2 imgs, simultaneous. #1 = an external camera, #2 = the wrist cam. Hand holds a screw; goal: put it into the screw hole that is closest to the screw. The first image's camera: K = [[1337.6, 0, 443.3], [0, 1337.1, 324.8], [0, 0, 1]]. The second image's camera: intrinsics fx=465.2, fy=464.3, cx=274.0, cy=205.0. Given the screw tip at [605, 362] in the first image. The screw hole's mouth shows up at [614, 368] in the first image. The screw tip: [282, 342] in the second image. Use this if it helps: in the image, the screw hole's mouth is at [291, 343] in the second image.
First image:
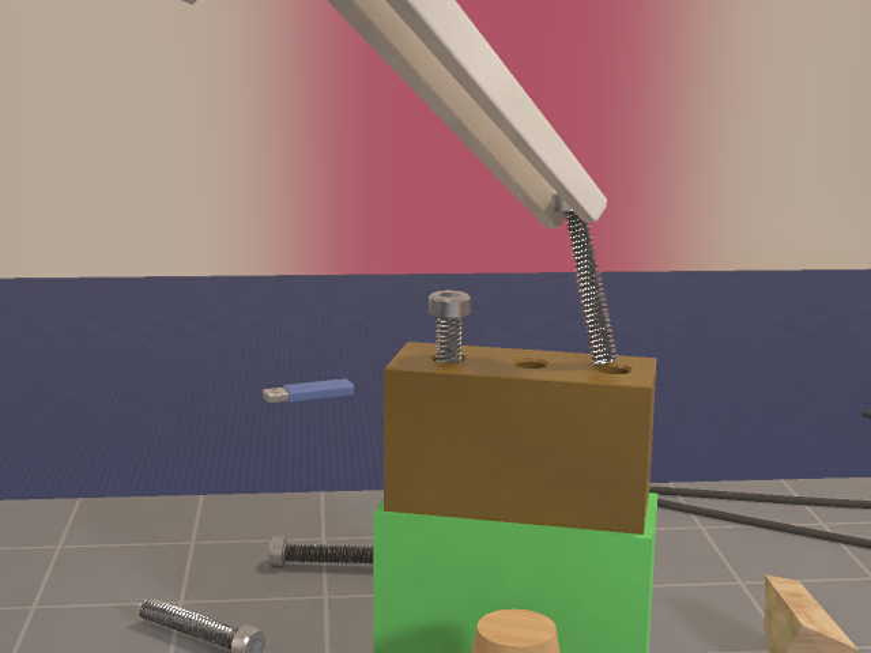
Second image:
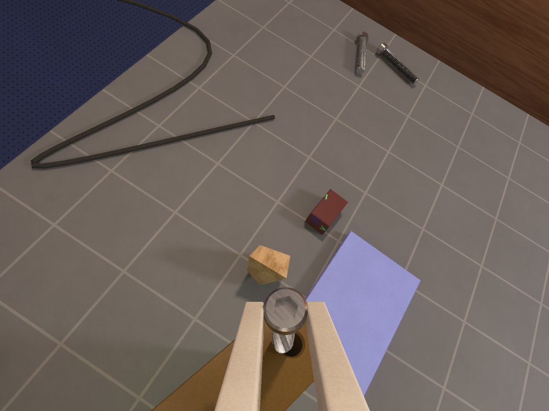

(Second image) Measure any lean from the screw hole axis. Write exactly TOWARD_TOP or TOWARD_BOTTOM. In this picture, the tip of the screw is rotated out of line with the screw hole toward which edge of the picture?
TOWARD_TOP

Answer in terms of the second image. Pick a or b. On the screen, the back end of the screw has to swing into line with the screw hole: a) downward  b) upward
b

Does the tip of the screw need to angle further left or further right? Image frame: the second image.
Further left
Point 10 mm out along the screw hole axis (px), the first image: [615, 336]
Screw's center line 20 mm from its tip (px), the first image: [592, 296]
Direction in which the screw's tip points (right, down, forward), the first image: [0.20, 0.98, 0.09]
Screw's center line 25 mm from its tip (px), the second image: [283, 328]
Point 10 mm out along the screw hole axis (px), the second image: [299, 336]
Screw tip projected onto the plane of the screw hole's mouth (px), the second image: [281, 343]
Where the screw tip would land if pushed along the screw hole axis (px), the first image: [605, 366]

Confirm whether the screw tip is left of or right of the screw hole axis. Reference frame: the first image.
Left

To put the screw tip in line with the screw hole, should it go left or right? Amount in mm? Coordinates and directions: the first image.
2.7 mm right
